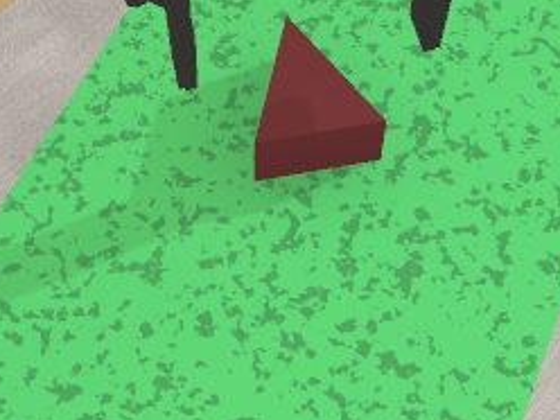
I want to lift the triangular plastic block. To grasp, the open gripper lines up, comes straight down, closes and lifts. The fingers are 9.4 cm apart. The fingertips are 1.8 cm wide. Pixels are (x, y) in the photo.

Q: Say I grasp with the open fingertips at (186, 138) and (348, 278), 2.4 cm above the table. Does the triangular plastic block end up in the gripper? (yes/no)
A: no
